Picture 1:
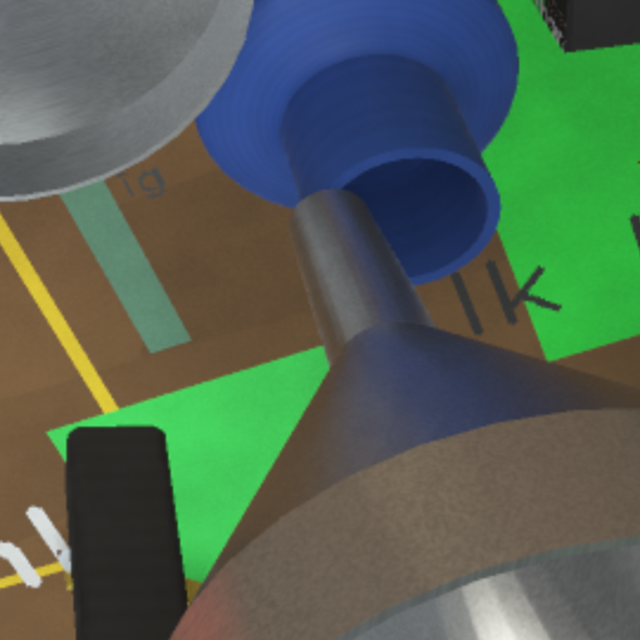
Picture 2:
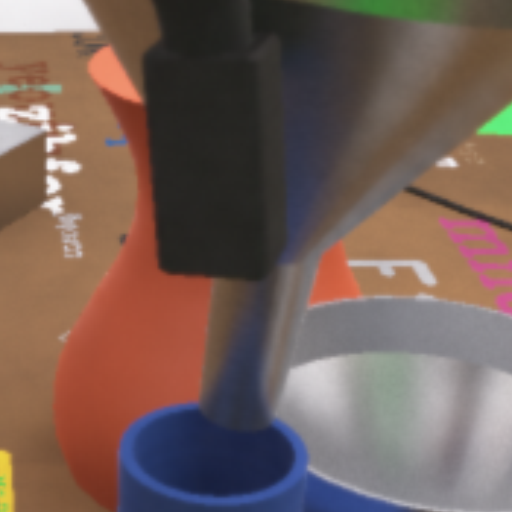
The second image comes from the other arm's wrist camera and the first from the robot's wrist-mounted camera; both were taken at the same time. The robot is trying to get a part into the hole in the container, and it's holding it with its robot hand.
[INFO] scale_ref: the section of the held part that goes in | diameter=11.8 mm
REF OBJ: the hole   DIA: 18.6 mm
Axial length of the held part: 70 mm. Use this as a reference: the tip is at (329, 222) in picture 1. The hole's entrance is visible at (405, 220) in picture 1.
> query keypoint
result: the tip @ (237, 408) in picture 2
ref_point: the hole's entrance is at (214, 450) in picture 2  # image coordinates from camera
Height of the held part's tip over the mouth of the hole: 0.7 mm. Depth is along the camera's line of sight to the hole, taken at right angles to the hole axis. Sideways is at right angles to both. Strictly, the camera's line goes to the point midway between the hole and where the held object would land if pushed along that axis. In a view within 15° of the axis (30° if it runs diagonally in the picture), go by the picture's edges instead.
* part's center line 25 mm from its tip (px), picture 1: (398, 383)
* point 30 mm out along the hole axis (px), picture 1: (492, 441)
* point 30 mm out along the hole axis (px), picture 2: (229, 206)
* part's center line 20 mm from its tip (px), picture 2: (266, 261)
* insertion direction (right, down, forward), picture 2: [-0.01, 0.78, 0.62]
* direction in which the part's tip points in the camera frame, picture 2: [-0.10, 0.74, 0.67]
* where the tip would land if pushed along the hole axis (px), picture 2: (237, 413)
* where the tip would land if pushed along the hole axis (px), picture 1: (327, 218)
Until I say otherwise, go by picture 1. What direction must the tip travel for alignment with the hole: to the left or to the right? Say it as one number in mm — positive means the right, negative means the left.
8.2
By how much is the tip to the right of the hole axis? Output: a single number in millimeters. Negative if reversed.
-8.2
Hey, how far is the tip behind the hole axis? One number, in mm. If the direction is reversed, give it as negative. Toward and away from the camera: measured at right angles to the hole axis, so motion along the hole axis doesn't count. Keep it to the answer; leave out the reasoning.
-3.6
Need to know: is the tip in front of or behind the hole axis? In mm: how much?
3.6 mm in front
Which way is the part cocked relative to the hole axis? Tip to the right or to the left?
left
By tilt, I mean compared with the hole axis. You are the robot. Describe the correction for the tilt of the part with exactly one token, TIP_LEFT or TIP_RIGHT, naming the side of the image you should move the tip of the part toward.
TIP_RIGHT
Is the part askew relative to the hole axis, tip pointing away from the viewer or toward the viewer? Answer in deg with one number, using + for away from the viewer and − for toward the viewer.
5
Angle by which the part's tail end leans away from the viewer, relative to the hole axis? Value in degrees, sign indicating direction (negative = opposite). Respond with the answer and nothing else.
-5
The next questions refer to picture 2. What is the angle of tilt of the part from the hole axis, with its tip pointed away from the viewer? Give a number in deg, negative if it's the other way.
3
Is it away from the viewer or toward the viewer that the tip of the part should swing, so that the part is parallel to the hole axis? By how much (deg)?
3 degrees toward
